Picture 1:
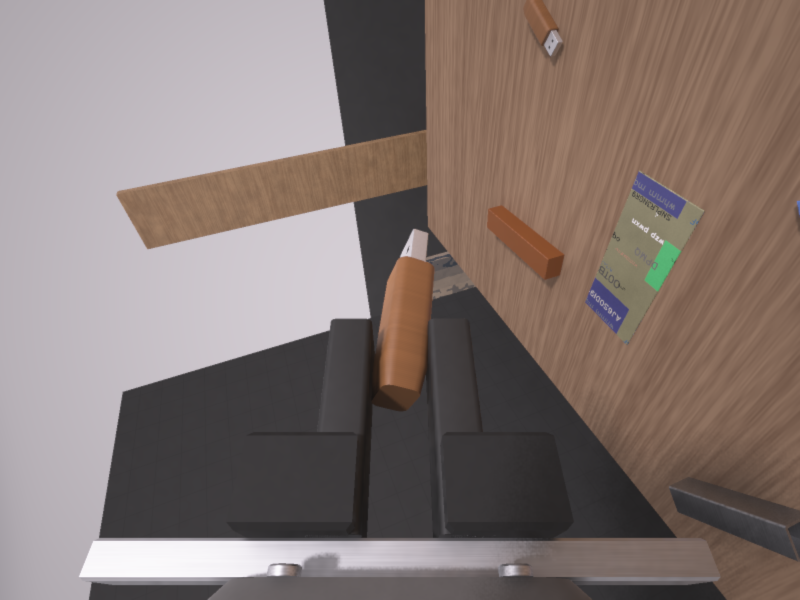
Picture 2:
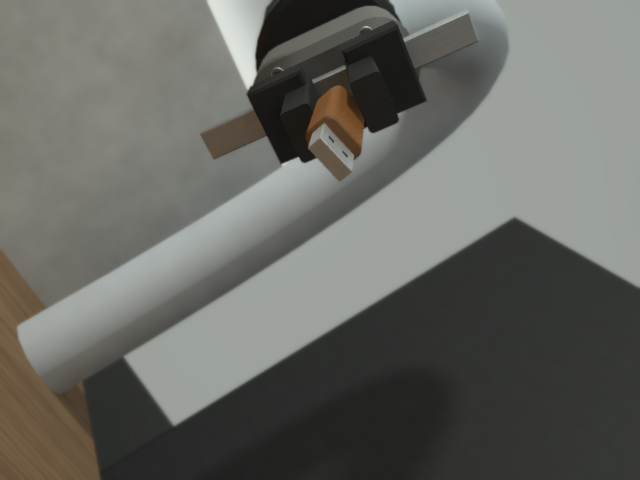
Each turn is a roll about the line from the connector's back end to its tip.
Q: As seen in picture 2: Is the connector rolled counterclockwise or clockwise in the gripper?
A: Counterclockwise
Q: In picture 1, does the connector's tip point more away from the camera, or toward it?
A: Away
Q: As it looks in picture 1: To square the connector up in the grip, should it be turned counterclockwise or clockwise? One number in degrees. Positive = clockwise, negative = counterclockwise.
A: -18.4
